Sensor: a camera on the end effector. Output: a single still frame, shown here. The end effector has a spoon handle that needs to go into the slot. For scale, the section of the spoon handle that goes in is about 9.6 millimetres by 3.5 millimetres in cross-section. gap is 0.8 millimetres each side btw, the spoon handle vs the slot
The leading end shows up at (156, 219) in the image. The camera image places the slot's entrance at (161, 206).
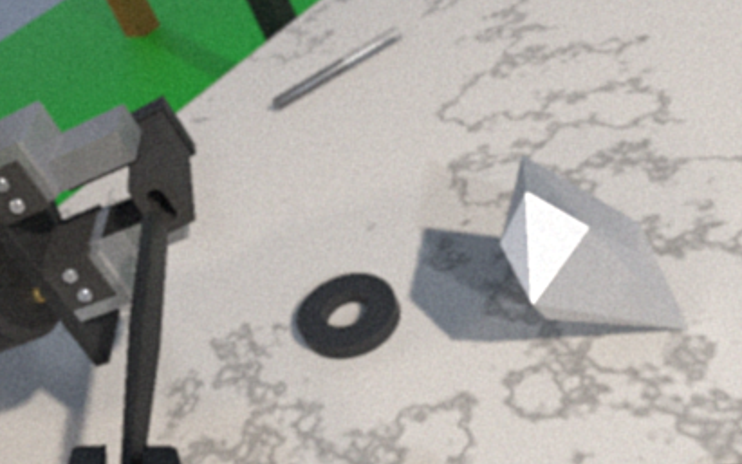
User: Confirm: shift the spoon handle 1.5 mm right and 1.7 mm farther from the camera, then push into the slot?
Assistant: No. Tilt the spoon handle's rear end 4° right and 2° closer to the camera, pivoting on its leading end. Then make that move, and slide it straight in.
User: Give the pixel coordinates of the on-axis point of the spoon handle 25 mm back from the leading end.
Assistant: (149, 288)
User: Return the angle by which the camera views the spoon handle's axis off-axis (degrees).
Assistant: 37
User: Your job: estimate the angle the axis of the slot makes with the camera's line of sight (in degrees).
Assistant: 33
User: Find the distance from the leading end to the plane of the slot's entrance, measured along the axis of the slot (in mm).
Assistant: 8.6
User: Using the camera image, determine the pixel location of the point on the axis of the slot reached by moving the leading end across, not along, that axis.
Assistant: (161, 225)
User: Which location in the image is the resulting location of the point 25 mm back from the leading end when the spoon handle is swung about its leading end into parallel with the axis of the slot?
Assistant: (156, 285)
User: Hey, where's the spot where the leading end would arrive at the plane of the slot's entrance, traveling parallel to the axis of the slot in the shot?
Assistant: (156, 200)
